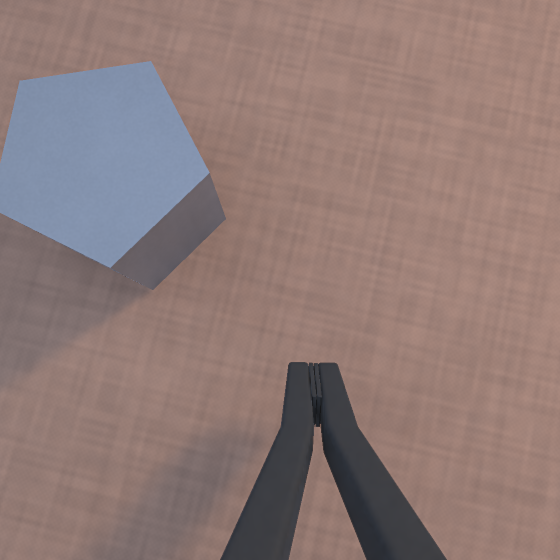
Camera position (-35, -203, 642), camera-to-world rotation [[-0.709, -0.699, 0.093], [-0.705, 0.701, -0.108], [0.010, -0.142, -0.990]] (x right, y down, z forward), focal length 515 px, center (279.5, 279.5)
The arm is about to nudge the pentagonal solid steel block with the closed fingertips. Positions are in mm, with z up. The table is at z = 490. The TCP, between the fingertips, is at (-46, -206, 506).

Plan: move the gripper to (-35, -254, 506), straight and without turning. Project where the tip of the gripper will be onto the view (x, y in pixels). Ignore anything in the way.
(405, 220)

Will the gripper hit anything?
No
